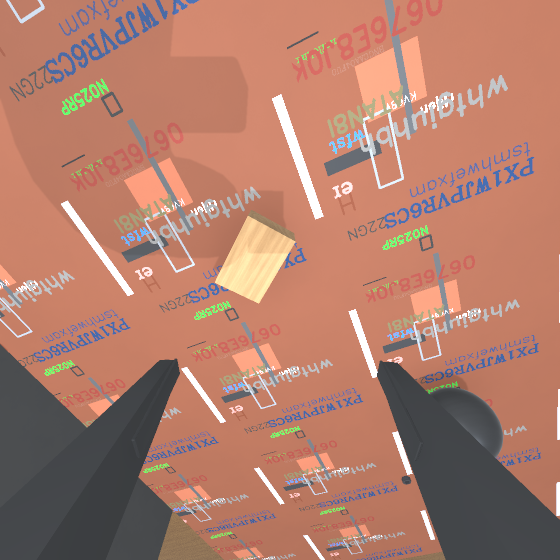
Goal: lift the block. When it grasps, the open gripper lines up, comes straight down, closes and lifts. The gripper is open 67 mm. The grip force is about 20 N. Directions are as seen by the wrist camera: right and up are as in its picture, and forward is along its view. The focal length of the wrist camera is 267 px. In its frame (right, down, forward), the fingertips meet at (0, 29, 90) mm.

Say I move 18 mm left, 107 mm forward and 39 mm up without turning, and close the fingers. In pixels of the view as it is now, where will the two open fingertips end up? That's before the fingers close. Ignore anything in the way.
(209, 266) and (299, 267)

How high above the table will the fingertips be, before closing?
27 mm

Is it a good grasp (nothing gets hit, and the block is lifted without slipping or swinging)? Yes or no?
No

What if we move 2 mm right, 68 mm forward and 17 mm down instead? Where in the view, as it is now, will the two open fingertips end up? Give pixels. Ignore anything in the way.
(226, 358) and (339, 359)

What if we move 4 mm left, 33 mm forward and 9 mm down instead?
(197, 362) and (342, 363)
